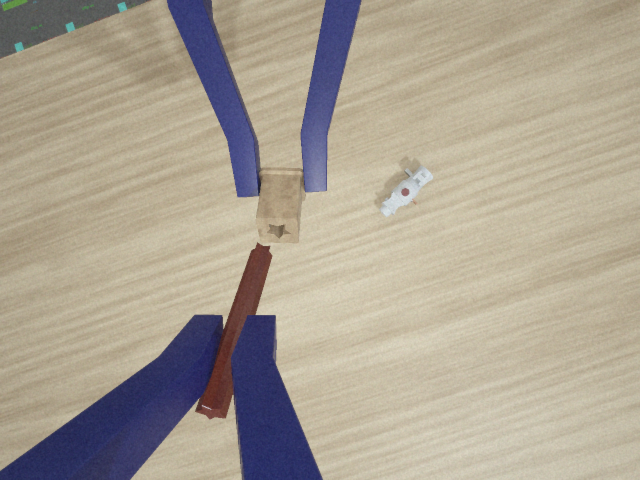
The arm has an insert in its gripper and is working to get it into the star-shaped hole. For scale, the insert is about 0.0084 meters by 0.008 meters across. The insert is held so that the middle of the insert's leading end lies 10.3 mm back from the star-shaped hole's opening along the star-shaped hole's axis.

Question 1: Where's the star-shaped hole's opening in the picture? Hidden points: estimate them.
(277, 231)

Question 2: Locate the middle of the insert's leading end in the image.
(262, 250)

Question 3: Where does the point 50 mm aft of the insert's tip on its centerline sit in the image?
(224, 368)

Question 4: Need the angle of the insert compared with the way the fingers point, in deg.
26°

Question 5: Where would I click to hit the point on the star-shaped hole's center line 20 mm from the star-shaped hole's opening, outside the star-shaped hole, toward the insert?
(272, 274)

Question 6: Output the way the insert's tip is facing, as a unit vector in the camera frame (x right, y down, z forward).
[0.11, -0.66, 0.74]

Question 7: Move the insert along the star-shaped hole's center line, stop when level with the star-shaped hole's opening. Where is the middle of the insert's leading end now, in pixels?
(265, 228)

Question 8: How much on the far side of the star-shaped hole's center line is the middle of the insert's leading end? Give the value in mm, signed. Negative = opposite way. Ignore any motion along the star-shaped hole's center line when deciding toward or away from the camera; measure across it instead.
-0.8

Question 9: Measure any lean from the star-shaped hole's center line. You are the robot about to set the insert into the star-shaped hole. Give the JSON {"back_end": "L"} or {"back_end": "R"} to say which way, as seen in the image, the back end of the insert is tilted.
{"back_end": "L"}

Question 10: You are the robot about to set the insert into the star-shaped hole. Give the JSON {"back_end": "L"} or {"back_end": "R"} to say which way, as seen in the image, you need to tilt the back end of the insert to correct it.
{"back_end": "R"}

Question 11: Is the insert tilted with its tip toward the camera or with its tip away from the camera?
It's tilted 12° with its tip away from the camera.

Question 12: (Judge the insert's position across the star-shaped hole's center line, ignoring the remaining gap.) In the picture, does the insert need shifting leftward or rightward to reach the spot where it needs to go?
It needs shifting rightward.

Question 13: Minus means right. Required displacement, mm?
-4.9 mm

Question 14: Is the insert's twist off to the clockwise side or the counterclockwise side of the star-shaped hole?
clockwise

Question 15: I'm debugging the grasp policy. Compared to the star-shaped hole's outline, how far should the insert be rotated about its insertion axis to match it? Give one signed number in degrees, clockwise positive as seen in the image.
-13°
